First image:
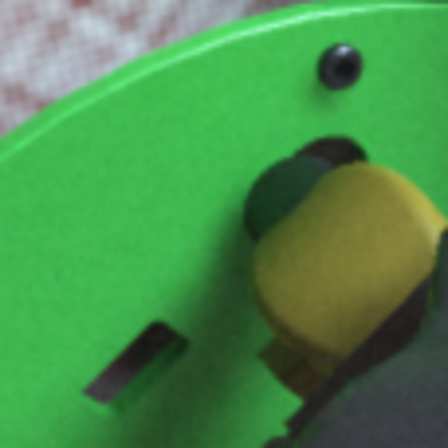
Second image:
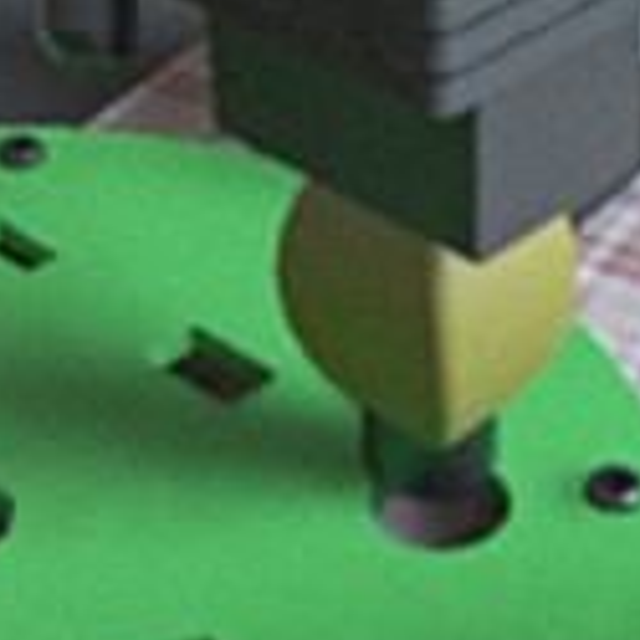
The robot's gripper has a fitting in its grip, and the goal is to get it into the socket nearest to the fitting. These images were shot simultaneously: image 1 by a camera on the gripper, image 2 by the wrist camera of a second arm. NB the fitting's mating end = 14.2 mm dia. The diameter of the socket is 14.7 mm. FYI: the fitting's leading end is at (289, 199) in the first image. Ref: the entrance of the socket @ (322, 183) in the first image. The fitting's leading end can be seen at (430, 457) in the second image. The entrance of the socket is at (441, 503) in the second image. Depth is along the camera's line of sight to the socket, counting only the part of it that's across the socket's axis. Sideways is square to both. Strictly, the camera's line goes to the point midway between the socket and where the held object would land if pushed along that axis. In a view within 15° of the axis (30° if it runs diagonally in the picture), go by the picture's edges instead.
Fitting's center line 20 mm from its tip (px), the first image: (365, 276)
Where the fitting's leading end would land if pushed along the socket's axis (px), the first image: (284, 194)
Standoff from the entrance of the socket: 1.5 mm

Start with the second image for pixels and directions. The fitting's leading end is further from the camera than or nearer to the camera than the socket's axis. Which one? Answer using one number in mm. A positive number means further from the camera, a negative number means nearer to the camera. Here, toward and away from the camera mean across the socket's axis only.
5.6

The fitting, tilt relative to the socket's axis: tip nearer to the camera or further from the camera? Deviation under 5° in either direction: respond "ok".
ok
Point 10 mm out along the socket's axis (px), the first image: (359, 218)
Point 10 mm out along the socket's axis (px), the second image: (439, 427)
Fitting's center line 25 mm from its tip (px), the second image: (426, 257)
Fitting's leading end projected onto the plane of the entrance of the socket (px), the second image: (430, 468)

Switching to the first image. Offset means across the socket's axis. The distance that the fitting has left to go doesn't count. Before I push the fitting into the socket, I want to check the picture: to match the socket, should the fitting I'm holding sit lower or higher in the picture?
higher

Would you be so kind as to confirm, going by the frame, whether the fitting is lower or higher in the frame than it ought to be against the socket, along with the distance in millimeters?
Lower, 4.7 mm
